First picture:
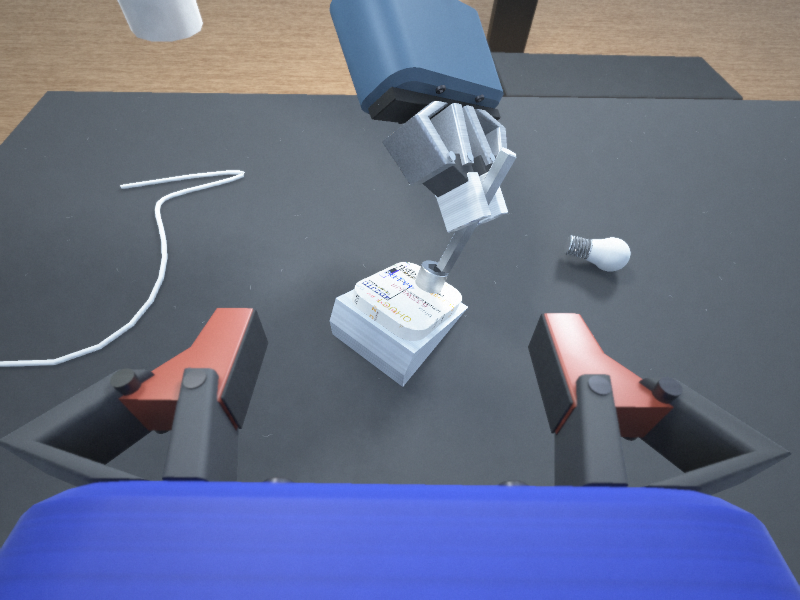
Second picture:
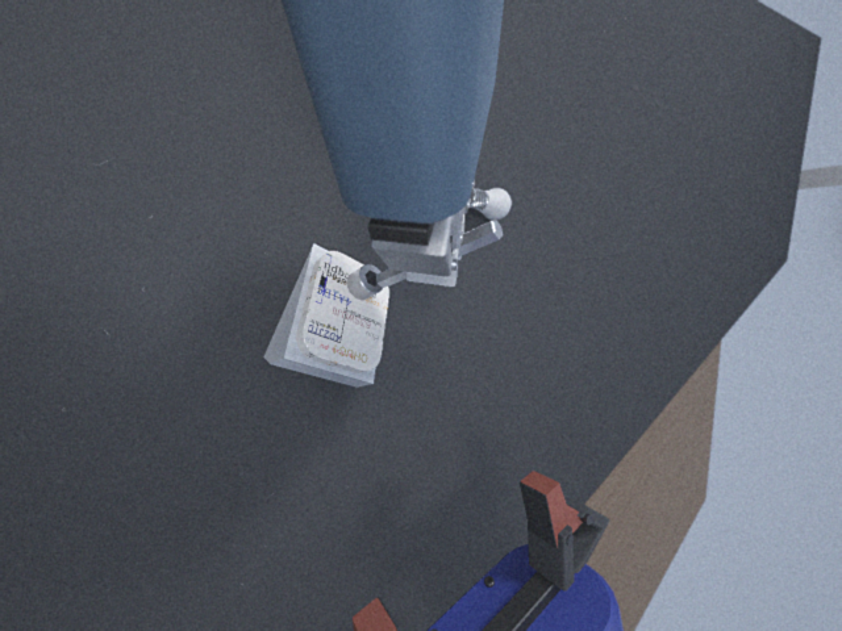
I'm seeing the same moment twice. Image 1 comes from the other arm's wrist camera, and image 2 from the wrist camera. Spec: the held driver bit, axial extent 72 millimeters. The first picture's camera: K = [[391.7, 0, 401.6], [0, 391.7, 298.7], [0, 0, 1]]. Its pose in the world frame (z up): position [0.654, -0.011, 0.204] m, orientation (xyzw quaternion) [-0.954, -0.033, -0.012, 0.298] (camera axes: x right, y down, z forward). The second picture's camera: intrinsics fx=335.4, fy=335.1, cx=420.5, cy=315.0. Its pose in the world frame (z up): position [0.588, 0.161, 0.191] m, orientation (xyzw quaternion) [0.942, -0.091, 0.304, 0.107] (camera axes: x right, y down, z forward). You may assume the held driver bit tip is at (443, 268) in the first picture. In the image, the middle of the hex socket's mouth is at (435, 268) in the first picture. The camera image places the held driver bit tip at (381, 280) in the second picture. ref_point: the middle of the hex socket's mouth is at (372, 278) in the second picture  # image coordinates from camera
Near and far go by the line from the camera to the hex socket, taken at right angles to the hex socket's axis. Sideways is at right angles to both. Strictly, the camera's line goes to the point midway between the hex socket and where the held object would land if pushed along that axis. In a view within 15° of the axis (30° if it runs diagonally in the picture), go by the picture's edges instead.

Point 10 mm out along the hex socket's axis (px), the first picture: (441, 253)
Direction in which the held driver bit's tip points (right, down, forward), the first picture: [-0.38, 0.73, 0.56]
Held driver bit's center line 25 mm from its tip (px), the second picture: (415, 265)
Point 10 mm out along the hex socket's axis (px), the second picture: (383, 271)
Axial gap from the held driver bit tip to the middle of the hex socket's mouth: 2.1 mm
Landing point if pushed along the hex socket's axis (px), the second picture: (378, 281)
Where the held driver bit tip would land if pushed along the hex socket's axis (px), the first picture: (441, 271)
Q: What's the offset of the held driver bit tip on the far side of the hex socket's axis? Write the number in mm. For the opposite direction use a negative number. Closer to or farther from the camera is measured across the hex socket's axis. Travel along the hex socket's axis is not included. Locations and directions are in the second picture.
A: 2.9
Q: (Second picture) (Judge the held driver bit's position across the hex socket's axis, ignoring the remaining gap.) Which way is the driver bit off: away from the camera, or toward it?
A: away
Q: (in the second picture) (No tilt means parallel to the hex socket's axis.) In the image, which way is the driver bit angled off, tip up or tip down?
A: Tip up
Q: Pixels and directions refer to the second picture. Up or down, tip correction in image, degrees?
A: Down 4°
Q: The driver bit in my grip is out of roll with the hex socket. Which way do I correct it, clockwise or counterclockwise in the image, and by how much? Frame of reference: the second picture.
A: Counterclockwise, by 11°.
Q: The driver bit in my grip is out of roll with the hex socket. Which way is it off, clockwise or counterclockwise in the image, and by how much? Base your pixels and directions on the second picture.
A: Clockwise, by 11°.
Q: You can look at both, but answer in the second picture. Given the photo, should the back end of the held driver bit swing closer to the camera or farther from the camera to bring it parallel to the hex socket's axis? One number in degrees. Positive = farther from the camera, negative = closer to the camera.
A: -4
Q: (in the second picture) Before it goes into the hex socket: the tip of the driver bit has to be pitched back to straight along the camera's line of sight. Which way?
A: Away from the lens
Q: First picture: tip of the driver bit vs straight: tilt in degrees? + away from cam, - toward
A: +2°
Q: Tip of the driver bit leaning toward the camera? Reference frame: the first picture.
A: No
